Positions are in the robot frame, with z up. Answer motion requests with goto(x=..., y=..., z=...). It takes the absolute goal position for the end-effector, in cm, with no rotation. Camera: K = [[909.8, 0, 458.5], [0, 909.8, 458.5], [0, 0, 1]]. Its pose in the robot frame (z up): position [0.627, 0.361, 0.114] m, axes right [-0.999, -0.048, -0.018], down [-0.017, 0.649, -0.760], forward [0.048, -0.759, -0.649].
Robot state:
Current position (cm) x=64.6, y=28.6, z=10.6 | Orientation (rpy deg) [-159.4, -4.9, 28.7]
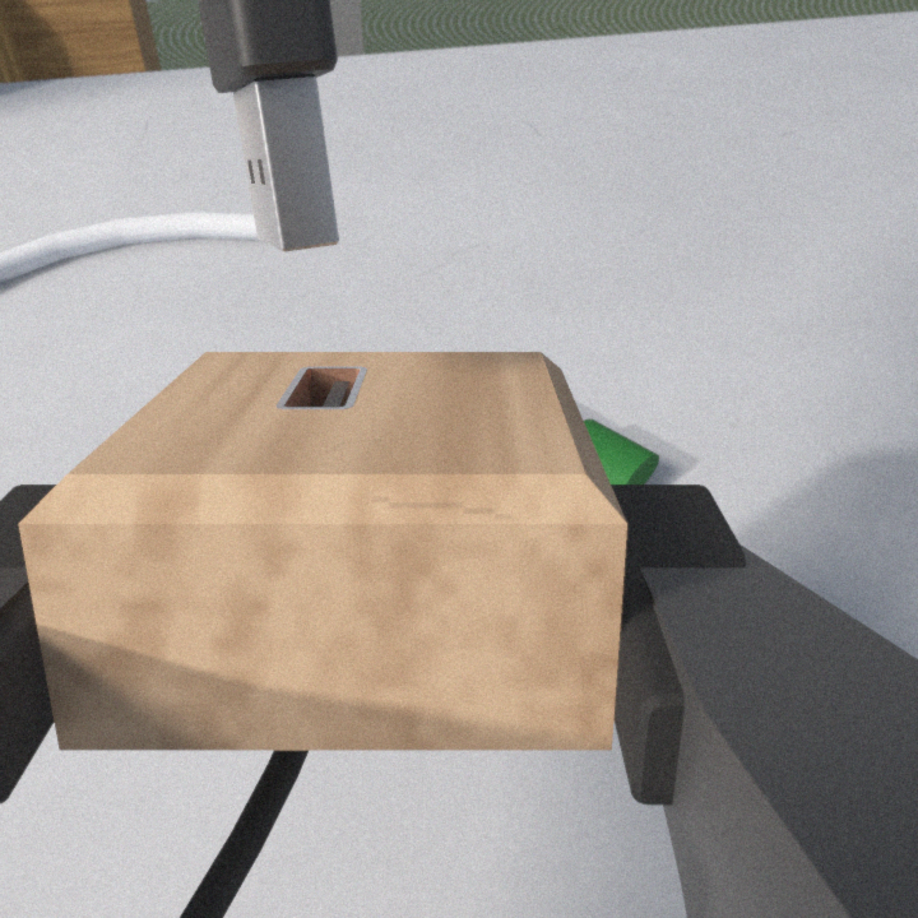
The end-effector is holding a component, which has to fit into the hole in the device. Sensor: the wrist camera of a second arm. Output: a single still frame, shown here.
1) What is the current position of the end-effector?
x=64.6, y=28.6, z=10.6
